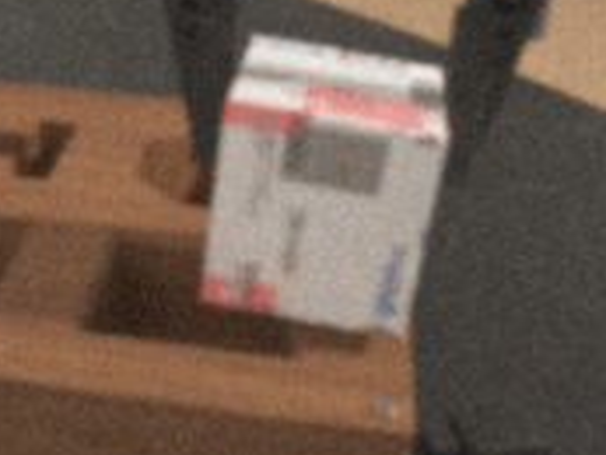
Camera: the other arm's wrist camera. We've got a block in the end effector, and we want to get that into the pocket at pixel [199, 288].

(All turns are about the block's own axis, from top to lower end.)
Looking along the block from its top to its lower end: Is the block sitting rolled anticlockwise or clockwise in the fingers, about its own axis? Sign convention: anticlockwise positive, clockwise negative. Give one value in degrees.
-7
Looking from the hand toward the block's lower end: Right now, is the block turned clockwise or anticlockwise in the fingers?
clockwise
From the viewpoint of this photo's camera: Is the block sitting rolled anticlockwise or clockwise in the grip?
clockwise
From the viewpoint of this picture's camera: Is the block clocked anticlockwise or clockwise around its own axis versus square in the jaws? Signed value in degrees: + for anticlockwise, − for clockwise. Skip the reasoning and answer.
-7
